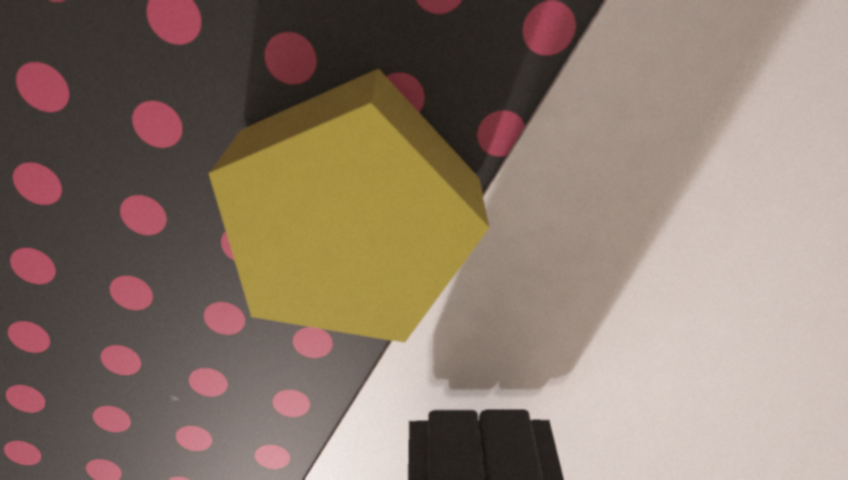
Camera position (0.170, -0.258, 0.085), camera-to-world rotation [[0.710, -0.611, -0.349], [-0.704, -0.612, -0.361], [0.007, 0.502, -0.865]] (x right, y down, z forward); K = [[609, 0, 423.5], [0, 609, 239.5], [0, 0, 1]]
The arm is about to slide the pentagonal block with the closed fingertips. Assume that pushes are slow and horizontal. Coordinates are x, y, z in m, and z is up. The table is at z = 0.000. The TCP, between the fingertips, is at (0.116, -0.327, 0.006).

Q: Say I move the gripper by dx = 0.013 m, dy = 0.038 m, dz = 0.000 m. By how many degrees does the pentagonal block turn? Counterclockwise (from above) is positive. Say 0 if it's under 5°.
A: 0
